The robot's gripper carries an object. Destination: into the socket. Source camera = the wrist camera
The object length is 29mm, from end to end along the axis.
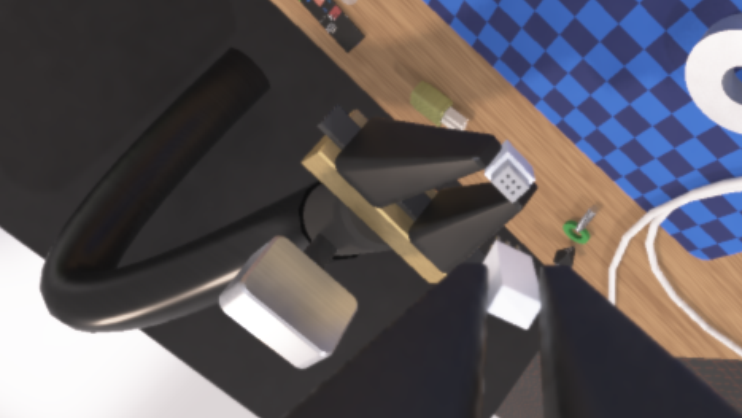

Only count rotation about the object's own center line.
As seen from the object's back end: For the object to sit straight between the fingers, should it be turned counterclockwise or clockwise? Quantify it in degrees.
counterclockwise, 27 degrees
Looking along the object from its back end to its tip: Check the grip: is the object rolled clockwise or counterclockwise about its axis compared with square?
clockwise
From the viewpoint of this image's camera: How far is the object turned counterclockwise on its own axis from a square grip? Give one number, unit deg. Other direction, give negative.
-27
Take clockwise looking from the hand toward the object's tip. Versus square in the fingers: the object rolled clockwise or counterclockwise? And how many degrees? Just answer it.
clockwise, 27 degrees
